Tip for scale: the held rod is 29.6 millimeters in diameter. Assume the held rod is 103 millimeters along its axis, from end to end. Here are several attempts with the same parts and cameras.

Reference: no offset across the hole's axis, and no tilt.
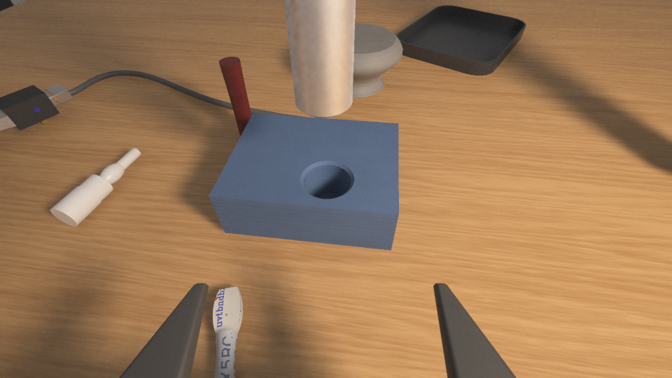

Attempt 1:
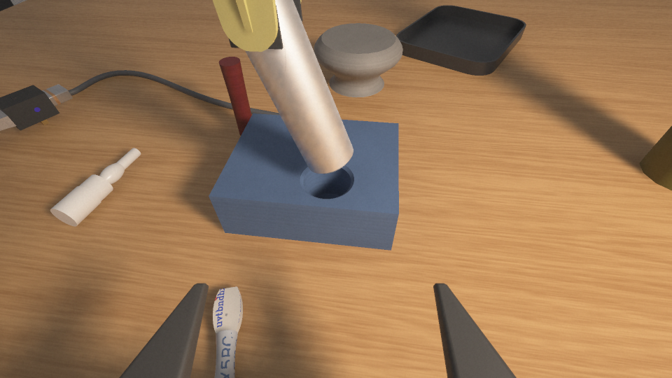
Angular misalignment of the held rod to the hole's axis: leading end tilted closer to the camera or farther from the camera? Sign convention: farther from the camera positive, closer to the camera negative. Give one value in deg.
-5
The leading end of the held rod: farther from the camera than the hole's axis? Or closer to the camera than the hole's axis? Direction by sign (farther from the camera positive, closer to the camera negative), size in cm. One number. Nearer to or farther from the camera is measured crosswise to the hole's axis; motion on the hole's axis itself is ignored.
0.1
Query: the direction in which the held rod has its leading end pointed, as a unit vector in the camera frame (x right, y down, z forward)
[0.35, 0.70, 0.63]
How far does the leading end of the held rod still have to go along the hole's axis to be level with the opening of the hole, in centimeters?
1.6 cm

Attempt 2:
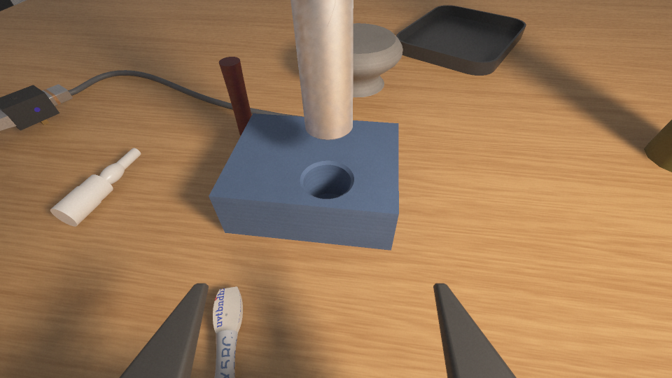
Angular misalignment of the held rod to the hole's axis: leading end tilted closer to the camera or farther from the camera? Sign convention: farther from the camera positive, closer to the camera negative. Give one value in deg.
-3
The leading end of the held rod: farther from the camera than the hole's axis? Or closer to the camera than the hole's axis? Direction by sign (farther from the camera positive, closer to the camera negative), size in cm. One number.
1.8
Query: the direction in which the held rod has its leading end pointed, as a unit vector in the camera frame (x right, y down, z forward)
[0.03, 0.72, 0.69]
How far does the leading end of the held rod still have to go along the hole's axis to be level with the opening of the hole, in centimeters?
2.7 cm

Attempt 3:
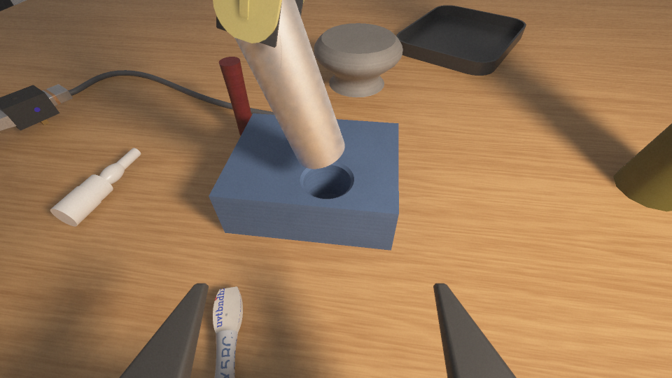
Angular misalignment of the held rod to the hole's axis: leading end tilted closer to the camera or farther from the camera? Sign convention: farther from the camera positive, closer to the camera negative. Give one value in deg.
2
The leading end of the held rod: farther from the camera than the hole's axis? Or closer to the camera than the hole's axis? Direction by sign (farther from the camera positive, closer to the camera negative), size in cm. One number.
0.1
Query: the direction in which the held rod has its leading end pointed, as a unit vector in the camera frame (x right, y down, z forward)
[0.27, 0.63, 0.73]
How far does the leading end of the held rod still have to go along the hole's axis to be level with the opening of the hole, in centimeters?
2.2 cm

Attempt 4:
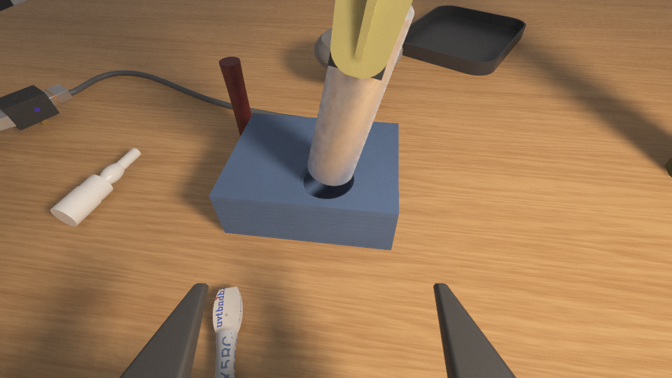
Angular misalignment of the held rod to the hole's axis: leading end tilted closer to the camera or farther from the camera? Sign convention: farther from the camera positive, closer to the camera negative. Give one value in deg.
4
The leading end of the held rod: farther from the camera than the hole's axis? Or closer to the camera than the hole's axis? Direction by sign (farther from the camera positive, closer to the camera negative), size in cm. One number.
0.1
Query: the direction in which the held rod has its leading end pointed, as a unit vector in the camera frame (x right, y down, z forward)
[-0.21, 0.62, 0.76]
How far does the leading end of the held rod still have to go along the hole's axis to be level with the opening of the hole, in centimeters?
0.7 cm

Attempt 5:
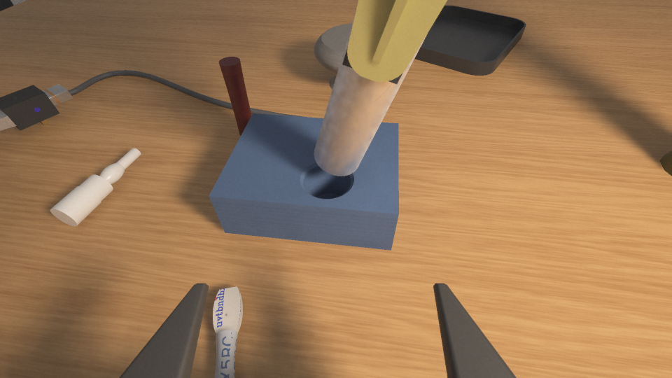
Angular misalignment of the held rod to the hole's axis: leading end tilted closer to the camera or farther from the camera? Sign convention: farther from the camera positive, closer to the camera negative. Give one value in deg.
12
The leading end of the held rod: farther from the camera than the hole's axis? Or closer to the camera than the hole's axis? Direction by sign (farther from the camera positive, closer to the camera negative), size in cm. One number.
0.6
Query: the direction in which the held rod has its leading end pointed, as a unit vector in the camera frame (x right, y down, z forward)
[-0.24, 0.51, 0.83]
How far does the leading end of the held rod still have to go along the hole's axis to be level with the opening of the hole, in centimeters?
1.2 cm

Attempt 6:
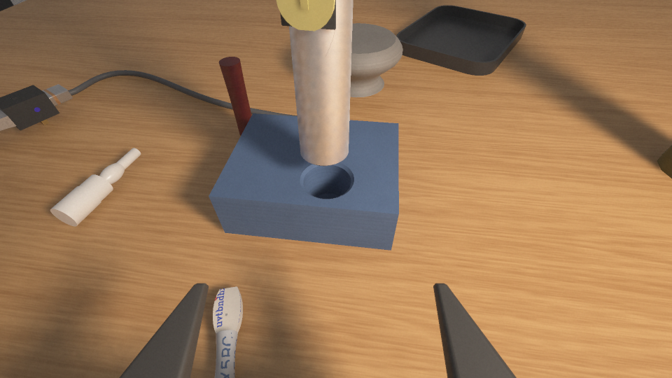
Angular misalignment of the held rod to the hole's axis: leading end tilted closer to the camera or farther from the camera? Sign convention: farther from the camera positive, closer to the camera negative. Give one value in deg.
-4
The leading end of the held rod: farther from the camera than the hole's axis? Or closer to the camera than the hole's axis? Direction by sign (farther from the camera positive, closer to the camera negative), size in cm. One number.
0.5
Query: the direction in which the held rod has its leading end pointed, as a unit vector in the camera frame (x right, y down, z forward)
[0.00, 0.74, 0.67]
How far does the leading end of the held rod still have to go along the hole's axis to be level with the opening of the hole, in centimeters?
1.8 cm

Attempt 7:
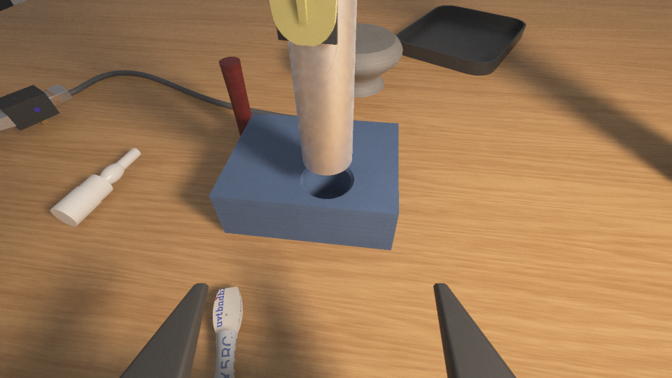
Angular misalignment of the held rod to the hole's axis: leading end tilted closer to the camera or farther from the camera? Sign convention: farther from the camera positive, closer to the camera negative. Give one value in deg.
2
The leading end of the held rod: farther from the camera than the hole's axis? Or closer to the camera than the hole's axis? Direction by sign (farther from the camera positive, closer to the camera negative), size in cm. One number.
-0.2
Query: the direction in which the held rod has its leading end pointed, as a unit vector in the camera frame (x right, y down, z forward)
[0.02, 0.65, 0.76]
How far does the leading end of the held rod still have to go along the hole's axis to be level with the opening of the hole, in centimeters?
1.8 cm
